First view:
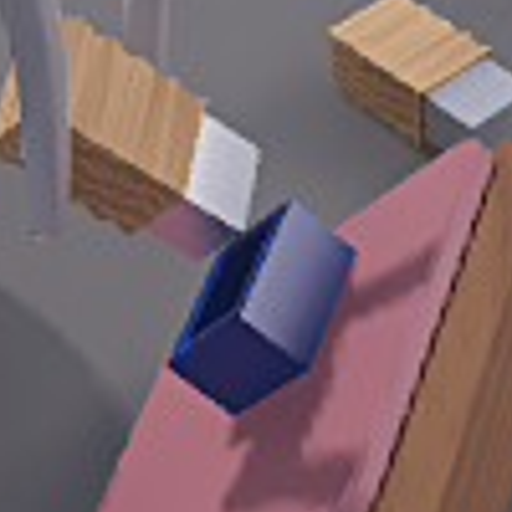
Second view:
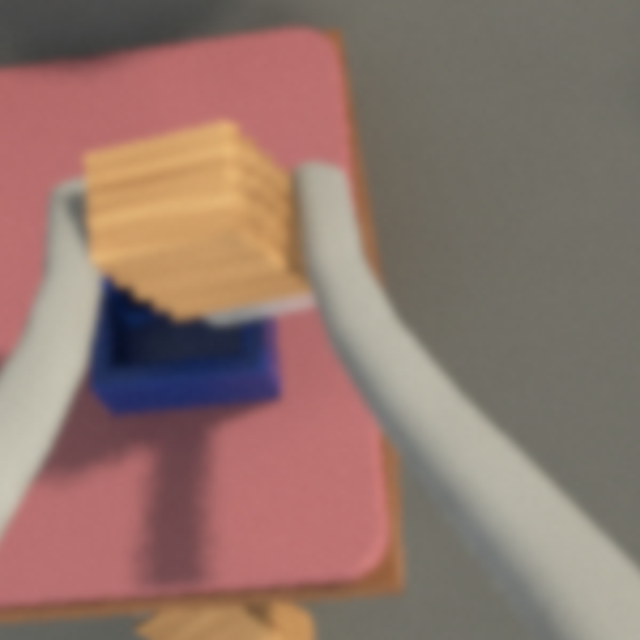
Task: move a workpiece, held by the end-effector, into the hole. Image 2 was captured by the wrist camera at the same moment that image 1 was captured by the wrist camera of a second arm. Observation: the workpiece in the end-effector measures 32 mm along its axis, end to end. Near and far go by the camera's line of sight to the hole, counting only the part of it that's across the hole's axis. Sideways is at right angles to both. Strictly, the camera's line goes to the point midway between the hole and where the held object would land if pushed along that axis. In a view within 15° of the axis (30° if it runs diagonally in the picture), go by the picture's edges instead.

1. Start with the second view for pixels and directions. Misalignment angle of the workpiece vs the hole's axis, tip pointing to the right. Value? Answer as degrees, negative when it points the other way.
12
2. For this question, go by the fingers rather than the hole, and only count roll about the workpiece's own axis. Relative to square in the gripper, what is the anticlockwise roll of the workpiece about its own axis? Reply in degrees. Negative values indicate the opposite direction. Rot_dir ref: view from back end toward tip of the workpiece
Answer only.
1
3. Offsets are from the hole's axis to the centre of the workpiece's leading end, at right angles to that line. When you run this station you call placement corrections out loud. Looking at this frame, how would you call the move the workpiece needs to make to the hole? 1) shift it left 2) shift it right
1
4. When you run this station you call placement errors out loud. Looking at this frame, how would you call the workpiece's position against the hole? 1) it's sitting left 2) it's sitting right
2
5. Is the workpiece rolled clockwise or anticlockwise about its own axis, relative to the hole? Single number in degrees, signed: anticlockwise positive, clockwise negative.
1
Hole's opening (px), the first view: [227, 281]
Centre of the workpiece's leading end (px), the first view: [230, 206]
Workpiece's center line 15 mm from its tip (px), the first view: [137, 148]
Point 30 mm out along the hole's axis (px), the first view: [35, 134]
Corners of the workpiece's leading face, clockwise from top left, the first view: [216, 181], [259, 152], [244, 232], [200, 259]
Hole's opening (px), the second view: [173, 311]
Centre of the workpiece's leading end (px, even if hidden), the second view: [272, 275]
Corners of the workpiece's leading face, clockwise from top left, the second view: [215, 249], [322, 227], [331, 303], [222, 324]
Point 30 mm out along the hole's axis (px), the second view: [111, 212]
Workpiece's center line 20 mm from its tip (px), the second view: [204, 226]
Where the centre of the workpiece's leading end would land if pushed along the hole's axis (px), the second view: [276, 285]
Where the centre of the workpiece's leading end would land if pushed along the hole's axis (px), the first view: [249, 220]
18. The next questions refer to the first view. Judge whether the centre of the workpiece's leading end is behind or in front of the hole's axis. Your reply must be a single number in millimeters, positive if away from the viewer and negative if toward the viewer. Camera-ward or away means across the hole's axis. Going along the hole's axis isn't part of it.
9.3
